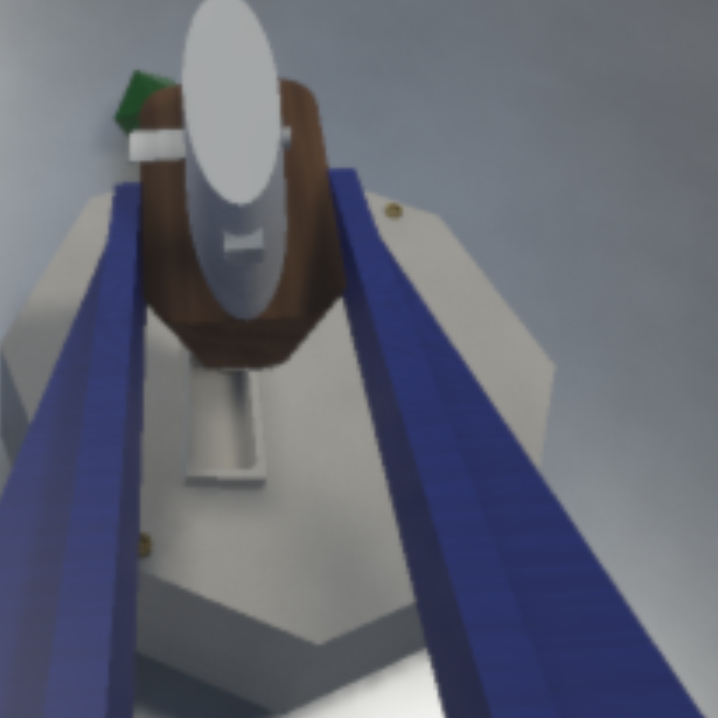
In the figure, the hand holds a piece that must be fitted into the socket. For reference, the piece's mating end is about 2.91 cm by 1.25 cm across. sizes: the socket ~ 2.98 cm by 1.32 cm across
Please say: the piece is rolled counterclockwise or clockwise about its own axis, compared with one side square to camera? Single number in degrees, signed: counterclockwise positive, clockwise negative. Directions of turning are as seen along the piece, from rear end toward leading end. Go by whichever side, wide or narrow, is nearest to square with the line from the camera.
2

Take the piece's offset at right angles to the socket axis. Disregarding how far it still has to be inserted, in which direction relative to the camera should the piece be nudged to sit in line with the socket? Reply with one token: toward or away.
toward

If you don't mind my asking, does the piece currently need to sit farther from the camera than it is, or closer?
closer

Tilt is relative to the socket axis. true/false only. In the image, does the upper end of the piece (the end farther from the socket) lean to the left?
true

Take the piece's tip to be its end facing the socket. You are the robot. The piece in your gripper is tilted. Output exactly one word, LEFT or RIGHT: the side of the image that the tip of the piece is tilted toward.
RIGHT

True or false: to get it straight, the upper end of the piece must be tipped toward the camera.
False

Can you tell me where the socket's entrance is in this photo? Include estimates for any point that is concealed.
(222, 406)

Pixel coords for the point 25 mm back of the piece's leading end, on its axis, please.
(237, 245)

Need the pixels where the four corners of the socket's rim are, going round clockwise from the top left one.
(189, 347), (247, 350), (257, 470), (194, 468)

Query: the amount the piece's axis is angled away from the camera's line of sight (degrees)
36

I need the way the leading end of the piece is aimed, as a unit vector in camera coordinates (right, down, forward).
[0.06, 0.71, 0.70]

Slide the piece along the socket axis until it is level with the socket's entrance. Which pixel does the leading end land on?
(225, 386)

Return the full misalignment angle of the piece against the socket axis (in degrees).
10
